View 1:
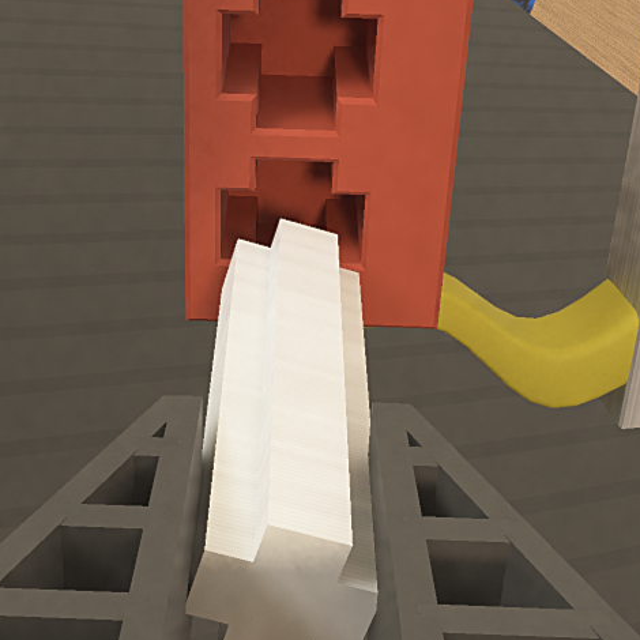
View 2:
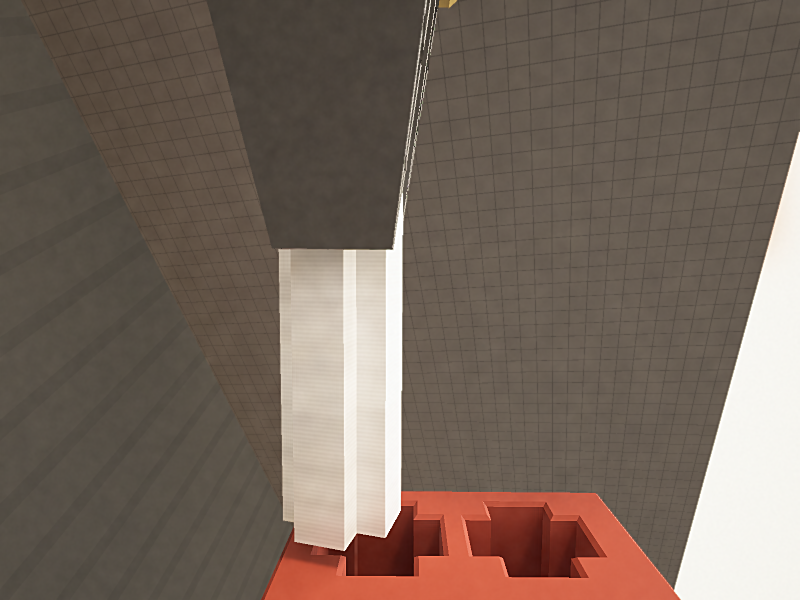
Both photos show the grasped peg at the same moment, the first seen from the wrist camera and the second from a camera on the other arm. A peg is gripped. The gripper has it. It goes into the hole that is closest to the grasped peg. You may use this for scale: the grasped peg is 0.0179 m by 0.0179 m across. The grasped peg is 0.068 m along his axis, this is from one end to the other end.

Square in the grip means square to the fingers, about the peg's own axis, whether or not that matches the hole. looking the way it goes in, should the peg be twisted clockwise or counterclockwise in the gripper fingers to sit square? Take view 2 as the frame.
counterclockwise
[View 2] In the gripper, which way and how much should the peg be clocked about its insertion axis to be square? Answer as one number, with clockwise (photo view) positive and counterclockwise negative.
-15°
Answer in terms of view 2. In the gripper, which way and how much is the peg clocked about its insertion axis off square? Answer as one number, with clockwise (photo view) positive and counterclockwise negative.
15°
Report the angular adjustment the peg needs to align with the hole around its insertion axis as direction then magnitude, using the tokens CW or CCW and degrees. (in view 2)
CCW 15
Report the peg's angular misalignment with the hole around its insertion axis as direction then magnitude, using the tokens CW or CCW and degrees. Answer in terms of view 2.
CW 15
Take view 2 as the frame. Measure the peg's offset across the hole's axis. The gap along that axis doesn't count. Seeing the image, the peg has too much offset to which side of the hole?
The left
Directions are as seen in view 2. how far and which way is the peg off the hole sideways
7 mm left
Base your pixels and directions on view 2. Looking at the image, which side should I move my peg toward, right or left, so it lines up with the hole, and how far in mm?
Right, 7 mm
